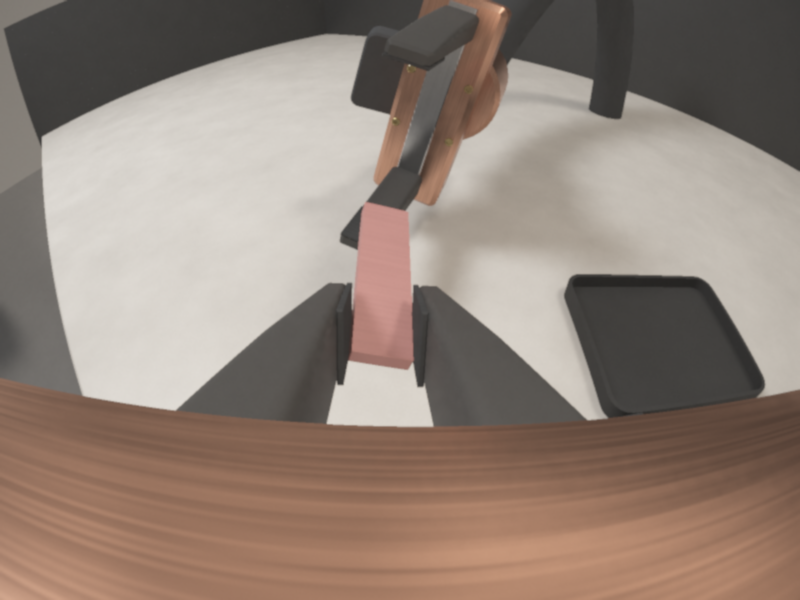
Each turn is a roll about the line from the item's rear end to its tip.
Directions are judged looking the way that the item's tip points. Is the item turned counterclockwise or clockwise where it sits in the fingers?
clockwise
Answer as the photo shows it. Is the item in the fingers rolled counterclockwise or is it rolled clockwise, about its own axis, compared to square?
clockwise
